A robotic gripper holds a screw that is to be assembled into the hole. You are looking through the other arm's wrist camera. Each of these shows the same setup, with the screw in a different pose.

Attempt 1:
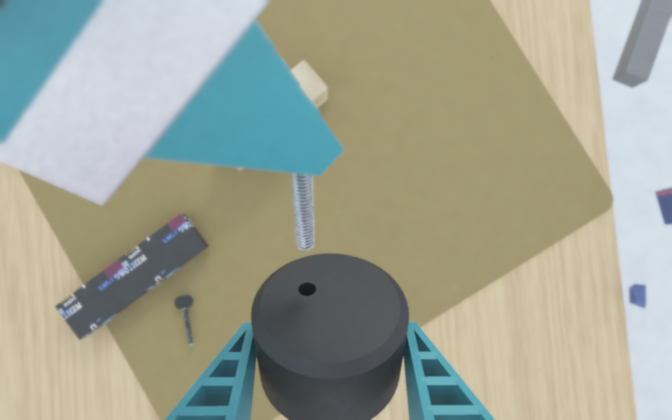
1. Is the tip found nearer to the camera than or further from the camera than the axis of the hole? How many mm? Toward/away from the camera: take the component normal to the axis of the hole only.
0.0 mm

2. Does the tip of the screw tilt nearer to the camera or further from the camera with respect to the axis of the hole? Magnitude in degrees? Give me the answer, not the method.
0.0°

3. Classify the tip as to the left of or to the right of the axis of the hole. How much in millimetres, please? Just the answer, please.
0.0 mm
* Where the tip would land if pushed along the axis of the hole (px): [307, 288]

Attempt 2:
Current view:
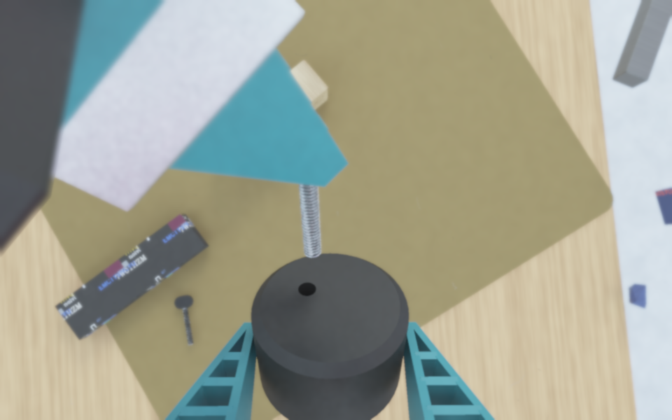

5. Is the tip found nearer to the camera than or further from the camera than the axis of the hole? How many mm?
2.1 mm further

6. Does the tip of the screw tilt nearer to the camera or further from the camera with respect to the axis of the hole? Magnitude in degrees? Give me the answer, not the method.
0.9° nearer

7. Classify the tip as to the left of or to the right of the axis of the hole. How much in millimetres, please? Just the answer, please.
1.6 mm right
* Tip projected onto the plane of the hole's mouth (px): [313, 282]

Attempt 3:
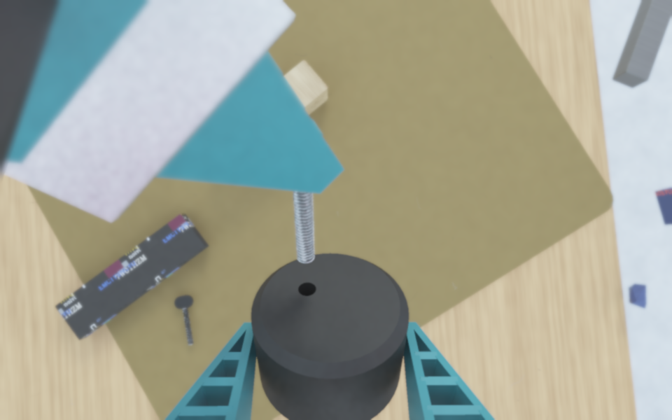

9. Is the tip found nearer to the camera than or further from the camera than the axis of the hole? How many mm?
0.0 mm

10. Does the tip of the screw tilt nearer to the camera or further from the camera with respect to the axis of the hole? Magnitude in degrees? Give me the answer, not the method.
0.0°

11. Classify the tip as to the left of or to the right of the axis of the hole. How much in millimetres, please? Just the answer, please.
0.0 mm
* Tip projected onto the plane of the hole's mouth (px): [307, 289]

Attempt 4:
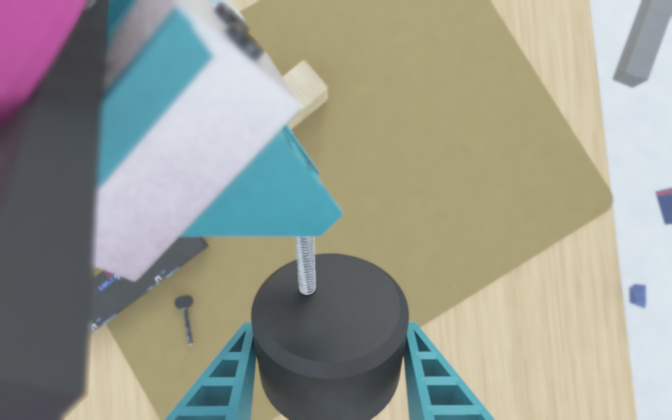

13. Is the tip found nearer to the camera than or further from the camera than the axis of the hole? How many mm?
0.0 mm

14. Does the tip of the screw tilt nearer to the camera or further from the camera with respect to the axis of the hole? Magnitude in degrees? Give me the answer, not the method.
0.0°

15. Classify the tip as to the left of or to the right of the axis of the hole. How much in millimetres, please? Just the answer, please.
0.0 mm
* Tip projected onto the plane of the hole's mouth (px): [307, 289]

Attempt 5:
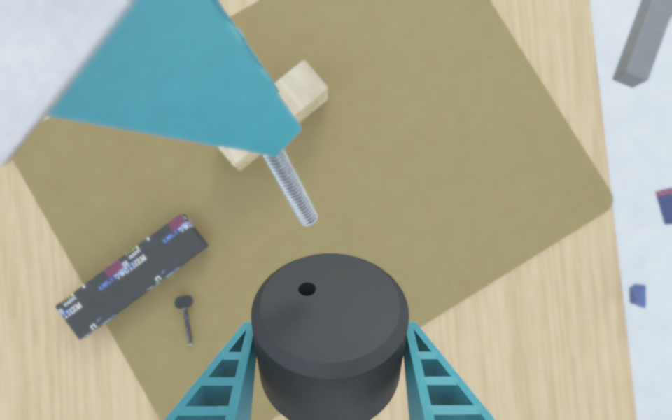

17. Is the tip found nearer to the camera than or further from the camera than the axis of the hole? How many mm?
0.9 mm further

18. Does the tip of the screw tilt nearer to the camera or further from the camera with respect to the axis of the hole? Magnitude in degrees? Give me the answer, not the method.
8.8° further

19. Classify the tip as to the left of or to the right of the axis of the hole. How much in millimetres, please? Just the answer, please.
1.0 mm right
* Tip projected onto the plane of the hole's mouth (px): [311, 286]

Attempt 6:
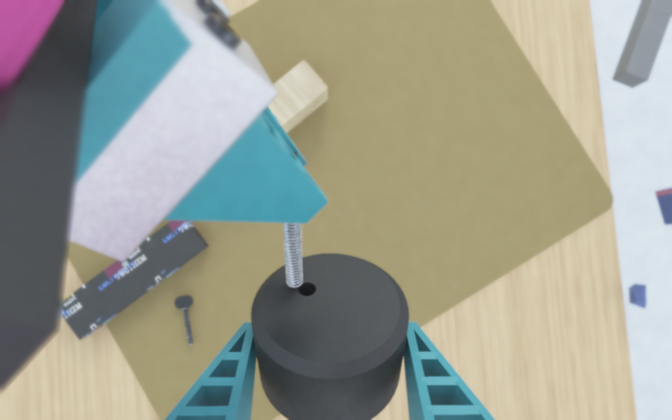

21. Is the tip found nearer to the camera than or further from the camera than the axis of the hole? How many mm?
2.2 mm further

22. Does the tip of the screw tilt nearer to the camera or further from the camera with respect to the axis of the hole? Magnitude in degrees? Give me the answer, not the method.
3.8° nearer

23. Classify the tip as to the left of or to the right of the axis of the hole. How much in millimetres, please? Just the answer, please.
2.9 mm left
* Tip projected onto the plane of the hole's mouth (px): [294, 283]
